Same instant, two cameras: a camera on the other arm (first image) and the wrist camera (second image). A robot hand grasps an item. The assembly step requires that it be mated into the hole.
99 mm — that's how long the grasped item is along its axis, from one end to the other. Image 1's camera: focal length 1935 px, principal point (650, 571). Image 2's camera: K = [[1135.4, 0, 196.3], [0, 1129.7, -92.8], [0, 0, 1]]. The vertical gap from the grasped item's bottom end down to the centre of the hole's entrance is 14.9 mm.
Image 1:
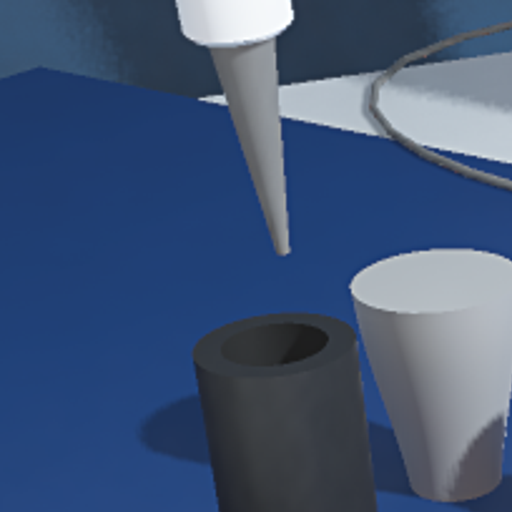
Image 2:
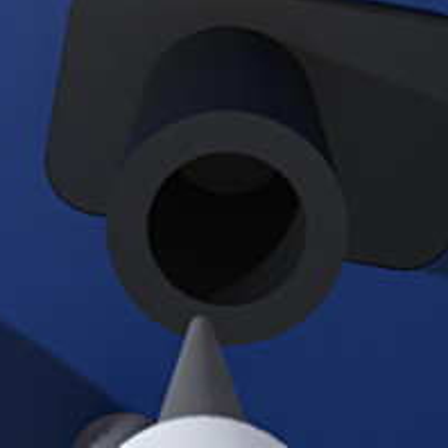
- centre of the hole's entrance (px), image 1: (274, 344)
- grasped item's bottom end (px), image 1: (283, 252)
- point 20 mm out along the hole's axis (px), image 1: (258, 234)
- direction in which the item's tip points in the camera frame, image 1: [0.07, 0.82, 0.57]
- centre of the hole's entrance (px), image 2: (226, 229)
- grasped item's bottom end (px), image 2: (201, 326)
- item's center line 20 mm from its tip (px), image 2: (202, 413)
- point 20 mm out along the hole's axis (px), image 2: (225, 304)
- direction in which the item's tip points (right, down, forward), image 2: [0.00, 0.00, 1.00]
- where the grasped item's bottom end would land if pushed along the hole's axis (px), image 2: (204, 268)
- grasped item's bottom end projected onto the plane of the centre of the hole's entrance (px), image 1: (294, 333)
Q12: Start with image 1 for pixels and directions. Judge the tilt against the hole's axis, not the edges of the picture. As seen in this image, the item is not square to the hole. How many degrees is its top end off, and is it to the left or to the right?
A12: 2.9 degrees, to the left
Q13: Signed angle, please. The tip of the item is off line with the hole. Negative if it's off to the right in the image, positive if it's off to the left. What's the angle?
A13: -2.9°
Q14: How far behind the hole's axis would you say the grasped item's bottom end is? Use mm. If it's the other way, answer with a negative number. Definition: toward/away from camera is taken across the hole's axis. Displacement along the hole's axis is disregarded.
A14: +3.9
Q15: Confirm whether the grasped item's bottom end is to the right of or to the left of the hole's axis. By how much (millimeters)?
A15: right, 3.7 mm
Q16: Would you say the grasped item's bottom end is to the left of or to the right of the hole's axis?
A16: right
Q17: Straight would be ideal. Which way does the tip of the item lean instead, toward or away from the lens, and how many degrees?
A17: Away from the lens, 4.3°
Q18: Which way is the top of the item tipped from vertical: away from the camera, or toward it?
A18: toward
